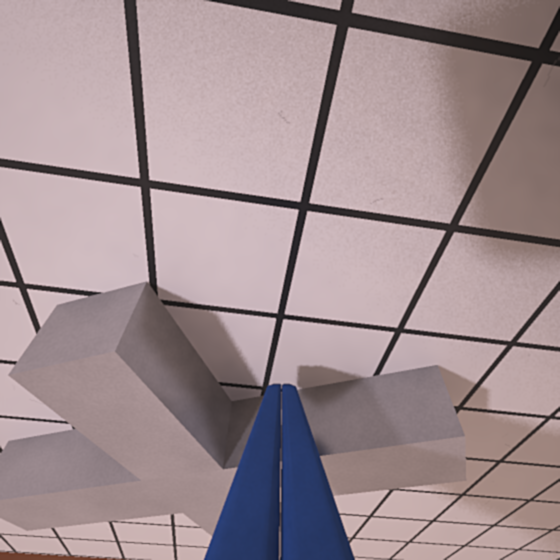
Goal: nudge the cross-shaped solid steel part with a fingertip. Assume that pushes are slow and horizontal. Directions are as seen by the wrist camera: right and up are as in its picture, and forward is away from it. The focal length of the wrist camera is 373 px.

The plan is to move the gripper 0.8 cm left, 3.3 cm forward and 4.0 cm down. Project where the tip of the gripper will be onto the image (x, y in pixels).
[260, 472]

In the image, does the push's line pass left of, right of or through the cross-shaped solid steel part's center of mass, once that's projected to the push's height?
Right of it

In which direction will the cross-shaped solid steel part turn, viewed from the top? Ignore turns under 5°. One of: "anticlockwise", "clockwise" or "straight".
clockwise
